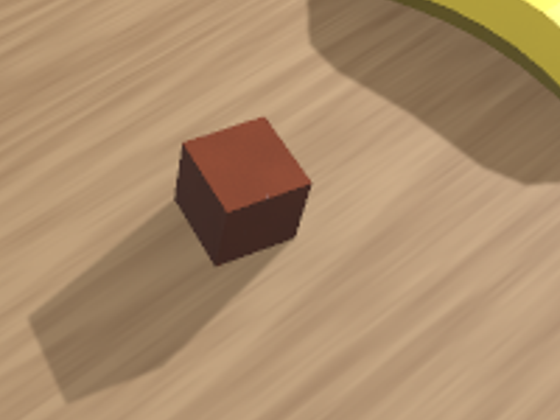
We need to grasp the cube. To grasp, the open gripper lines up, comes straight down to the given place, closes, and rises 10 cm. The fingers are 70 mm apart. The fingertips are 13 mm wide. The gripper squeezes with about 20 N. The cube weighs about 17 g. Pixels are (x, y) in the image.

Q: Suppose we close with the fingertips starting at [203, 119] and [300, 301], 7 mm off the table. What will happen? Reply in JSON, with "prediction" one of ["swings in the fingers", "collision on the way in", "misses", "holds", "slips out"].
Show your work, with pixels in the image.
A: Way in: clear.
The fingers overlap it by 20 mm from their tips.
Width at the pads: 27 mm
Once gripped, the pads press on it head-on.
Weight: about 17 g
Center of mass: [239, 191], 4 mm horizontally from the middle of where it's gripped
The pads can hold that.
Answer: {"prediction": "holds"}
